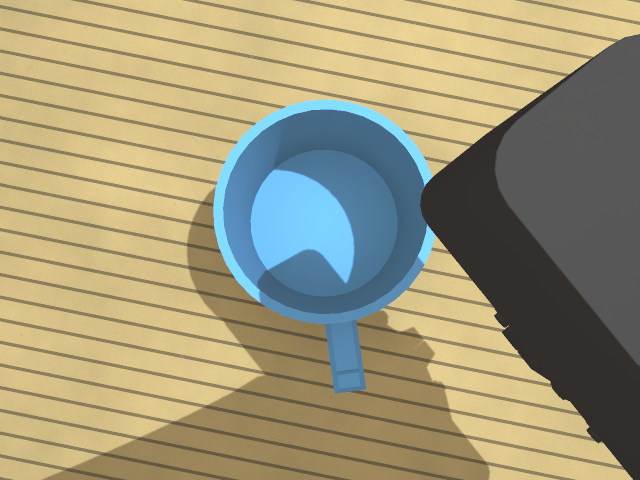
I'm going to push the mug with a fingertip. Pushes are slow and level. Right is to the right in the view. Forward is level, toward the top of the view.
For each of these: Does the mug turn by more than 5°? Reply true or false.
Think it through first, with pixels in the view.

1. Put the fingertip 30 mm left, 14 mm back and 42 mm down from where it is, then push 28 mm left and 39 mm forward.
Center of mass: [326, 232]
Path: [419, 358] to [348, 259]
The line of the push goes through the center of mass.
That leaves almost no lever to turn it.
Answer: false
